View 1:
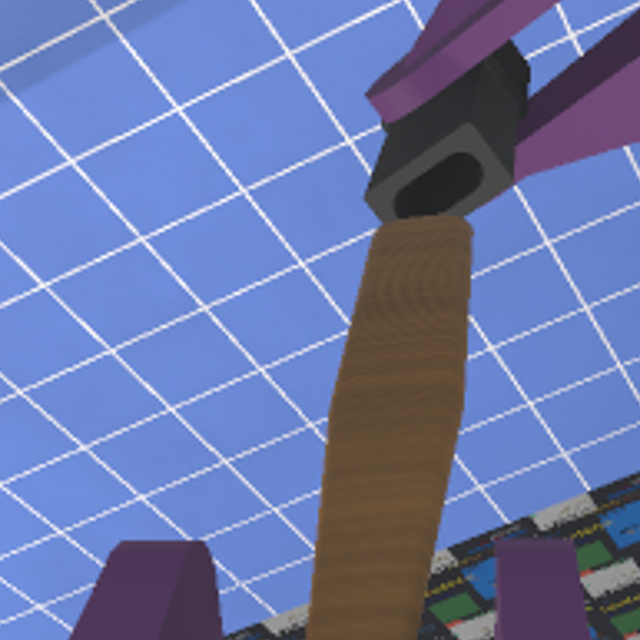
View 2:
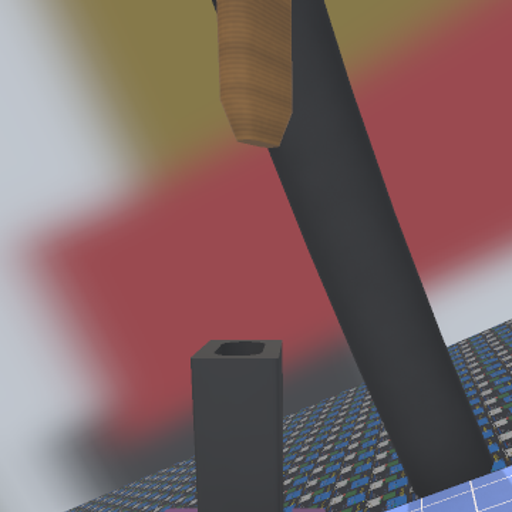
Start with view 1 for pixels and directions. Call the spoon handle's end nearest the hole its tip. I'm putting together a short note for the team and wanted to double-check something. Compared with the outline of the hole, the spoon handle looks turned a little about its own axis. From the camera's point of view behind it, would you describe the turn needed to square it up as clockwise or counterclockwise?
Counterclockwise
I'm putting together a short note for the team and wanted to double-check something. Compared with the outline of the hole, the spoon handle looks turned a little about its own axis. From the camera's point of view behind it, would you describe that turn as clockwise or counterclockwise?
Clockwise
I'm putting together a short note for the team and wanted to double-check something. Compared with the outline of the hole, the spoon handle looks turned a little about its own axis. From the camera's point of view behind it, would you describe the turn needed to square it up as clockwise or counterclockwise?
Counterclockwise
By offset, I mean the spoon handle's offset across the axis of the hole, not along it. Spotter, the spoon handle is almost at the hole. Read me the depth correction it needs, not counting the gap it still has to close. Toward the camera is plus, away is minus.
-4 mm
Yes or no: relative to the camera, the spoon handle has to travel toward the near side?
No
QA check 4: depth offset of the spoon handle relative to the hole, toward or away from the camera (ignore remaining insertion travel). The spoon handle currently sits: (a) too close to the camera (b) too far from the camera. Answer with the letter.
a
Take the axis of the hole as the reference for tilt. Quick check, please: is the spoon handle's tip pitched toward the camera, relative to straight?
No
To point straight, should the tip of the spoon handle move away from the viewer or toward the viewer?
toward
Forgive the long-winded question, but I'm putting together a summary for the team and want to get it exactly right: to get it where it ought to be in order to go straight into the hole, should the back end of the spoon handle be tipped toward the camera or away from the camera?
Away
